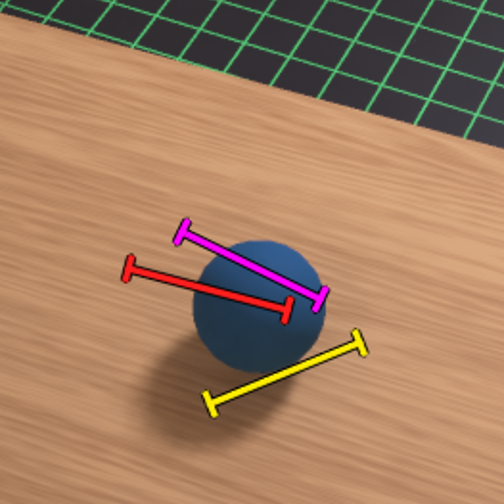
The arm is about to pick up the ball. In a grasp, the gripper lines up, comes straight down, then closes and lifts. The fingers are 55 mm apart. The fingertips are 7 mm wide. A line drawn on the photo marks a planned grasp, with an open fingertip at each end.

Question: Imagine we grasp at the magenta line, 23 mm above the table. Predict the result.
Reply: A finger hits the ball on the way in.
